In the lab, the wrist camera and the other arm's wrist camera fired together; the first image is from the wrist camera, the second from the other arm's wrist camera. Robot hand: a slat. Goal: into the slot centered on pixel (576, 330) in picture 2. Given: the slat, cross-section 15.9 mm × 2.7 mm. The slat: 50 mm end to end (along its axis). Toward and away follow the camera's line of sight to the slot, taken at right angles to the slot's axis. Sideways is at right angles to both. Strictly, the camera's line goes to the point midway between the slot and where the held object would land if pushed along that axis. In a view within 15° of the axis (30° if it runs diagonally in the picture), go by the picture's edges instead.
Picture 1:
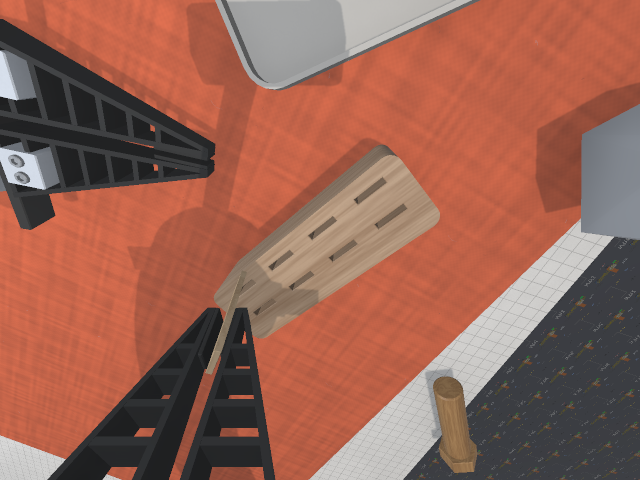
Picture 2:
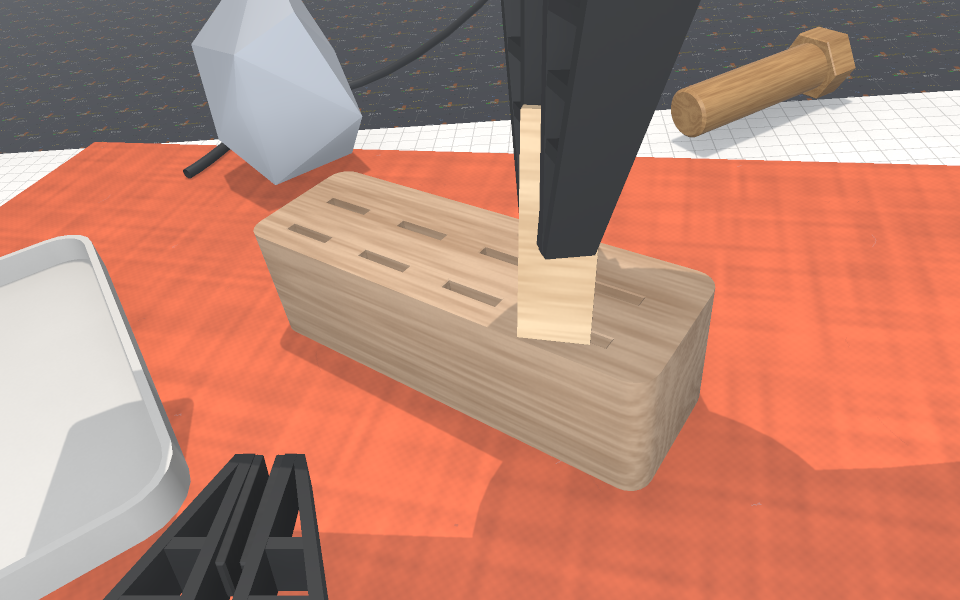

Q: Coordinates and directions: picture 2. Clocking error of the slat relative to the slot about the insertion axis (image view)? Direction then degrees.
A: CCW 24.1 deg

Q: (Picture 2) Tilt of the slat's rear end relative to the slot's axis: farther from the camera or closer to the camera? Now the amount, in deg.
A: 7.8° farther

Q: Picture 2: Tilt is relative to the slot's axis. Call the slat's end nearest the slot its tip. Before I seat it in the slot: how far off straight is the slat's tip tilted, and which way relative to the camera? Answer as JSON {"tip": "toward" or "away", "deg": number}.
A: {"tip": "toward", "deg": 7.8}

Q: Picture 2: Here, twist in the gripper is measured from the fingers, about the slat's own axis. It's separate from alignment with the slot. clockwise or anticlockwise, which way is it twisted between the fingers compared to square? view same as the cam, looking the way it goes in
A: clockwise

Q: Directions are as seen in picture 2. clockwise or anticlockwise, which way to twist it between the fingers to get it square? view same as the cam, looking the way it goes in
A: anticlockwise

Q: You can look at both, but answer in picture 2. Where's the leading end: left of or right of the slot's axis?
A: Left

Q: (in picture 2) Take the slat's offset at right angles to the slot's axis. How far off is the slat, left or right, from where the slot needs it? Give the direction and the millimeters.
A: 5 mm left

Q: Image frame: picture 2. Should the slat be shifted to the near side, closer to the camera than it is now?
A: No

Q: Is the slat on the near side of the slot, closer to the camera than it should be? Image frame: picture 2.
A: Yes

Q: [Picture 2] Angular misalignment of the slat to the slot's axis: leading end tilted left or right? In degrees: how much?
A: 4.7° left

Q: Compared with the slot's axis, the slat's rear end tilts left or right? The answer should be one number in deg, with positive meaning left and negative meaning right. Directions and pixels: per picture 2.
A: -4.7
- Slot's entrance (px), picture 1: (244, 289)
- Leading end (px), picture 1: (240, 281)
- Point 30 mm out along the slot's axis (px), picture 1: (223, 326)
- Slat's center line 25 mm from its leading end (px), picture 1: (229, 315)
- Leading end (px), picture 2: (553, 338)
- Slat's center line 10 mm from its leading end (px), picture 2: (555, 299)
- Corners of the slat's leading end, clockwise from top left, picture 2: (519, 330), (590, 338), (589, 345), (517, 337)
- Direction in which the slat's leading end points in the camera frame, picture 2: [0.01, 0.85, 0.53]
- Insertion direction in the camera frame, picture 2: [0.11, 0.77, 0.63]
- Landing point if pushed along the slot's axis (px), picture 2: (553, 340)
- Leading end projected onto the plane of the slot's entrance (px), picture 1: (240, 280)
